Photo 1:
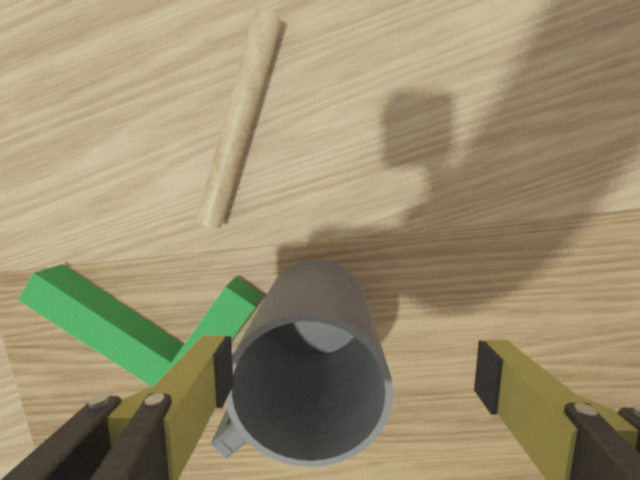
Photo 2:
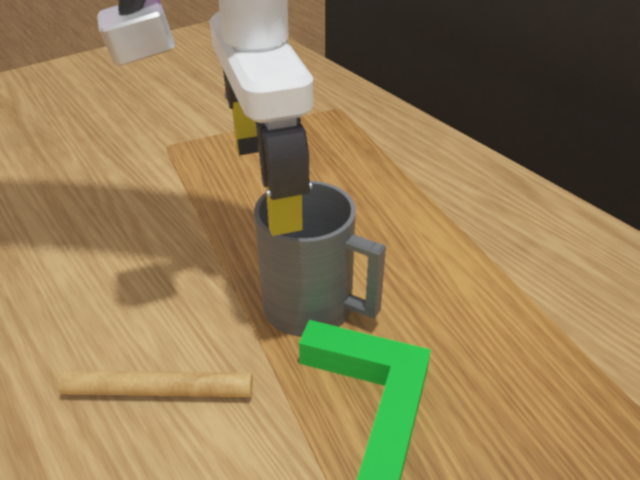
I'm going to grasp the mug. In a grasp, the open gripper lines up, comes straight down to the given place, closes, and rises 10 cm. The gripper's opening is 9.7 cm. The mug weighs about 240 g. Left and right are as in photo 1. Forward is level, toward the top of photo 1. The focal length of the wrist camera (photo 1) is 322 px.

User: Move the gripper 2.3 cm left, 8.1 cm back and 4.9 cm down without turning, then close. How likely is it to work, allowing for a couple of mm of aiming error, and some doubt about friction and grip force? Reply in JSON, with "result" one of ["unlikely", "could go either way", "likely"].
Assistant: {"result": "unlikely"}

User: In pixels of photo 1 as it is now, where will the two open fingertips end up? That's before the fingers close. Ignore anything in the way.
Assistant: (226, 438) and (388, 443)
